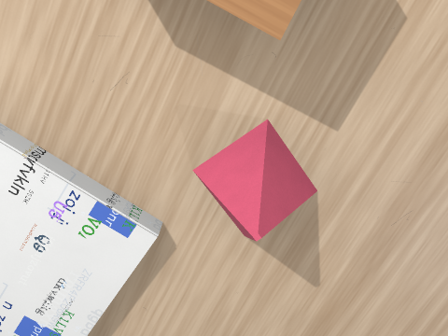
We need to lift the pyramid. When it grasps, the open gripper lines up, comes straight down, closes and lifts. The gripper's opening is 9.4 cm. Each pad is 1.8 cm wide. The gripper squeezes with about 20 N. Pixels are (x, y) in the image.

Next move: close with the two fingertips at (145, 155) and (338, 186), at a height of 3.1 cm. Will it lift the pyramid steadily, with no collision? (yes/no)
no
